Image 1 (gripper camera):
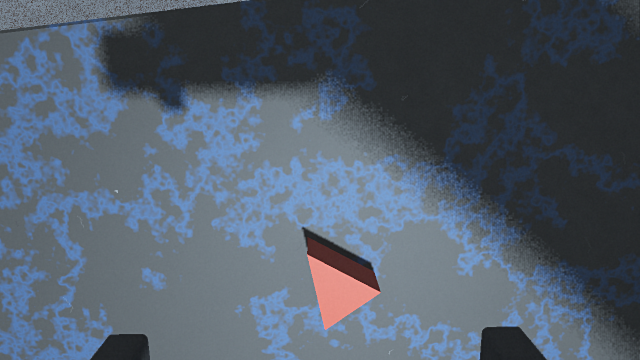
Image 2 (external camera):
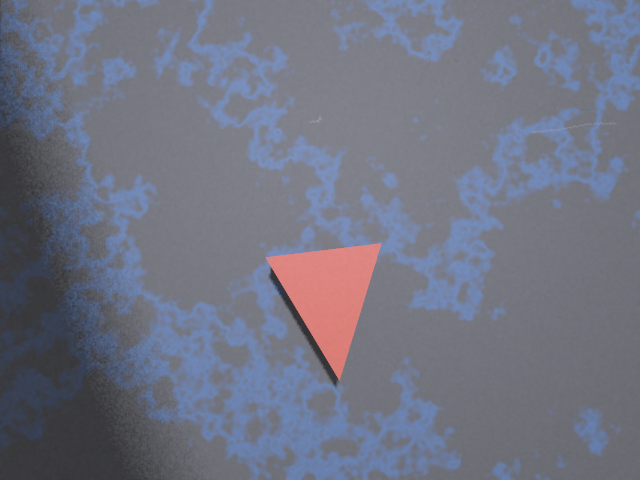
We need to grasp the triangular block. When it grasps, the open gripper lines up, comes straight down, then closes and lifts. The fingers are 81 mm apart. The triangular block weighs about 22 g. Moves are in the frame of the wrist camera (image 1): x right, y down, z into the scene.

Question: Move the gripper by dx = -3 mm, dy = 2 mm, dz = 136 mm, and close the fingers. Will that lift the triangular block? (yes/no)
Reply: no

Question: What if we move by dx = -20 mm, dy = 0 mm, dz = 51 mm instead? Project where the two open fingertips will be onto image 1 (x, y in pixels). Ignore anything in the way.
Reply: (149, 301) and (375, 297)
